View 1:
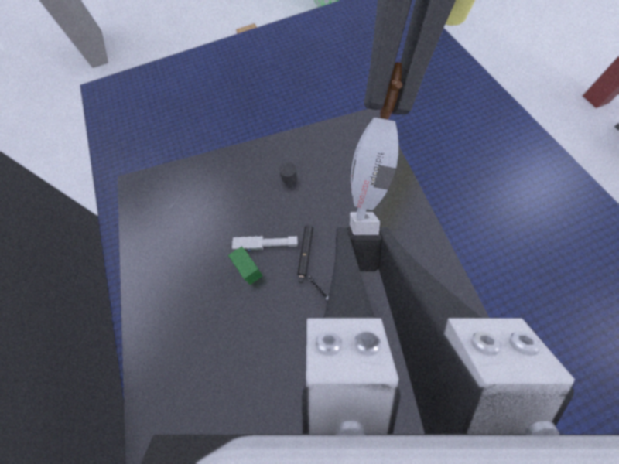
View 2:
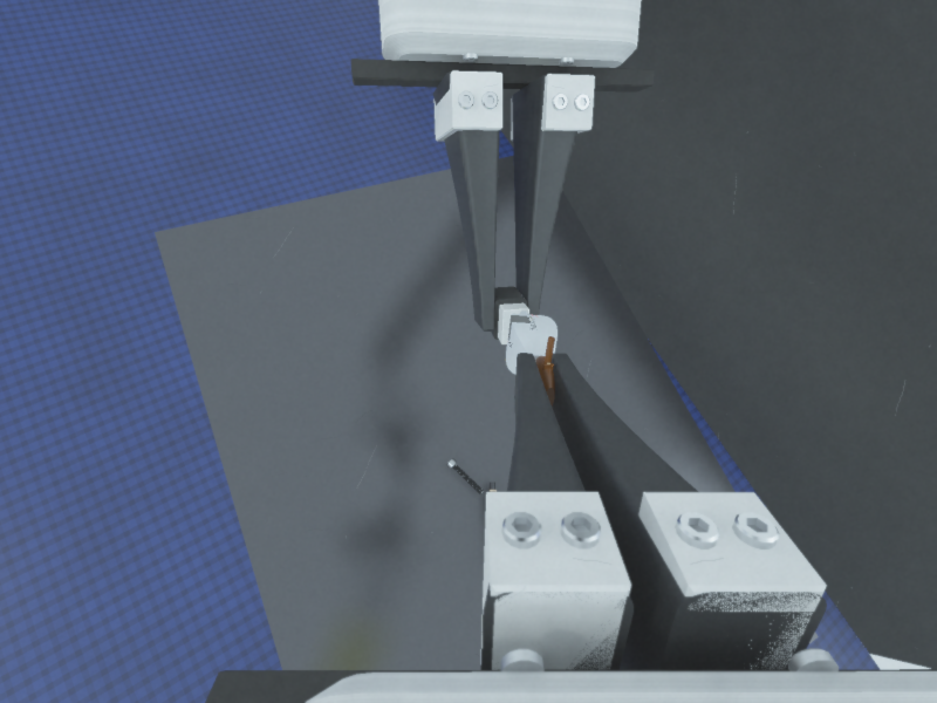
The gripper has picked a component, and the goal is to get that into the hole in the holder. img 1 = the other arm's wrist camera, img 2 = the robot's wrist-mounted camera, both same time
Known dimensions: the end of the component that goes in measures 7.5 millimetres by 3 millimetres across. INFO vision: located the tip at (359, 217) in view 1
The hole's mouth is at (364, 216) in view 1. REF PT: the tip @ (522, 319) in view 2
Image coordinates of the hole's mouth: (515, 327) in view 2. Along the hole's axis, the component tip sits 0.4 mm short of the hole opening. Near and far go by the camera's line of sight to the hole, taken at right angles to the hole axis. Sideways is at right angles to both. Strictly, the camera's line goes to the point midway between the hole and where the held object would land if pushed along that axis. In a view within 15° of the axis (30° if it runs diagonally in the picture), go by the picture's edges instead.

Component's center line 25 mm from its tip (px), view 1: (373, 160)
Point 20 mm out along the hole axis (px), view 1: (366, 171)
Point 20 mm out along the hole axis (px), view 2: (531, 349)
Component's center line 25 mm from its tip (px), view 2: (531, 345)
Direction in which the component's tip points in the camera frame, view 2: [-0.03, -0.43, 0.90]
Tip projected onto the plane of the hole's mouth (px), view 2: (522, 319)
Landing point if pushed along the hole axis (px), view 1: (359, 218)
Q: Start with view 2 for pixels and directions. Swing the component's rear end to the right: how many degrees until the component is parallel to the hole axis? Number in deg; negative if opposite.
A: 7
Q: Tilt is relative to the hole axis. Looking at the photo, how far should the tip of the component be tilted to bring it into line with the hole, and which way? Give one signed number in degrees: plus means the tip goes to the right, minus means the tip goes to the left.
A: -7°
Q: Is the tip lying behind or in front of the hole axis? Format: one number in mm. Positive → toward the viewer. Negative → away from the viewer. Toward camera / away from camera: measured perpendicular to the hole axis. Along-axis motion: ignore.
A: 1
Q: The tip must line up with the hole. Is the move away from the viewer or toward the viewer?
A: Away
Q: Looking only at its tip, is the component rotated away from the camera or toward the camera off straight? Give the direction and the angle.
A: Away from the camera, 8°
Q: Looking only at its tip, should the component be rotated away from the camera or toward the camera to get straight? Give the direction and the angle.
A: Toward the camera, 8°
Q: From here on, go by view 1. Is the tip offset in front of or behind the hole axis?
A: In front
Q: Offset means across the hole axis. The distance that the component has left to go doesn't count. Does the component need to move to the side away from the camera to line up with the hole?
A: Yes
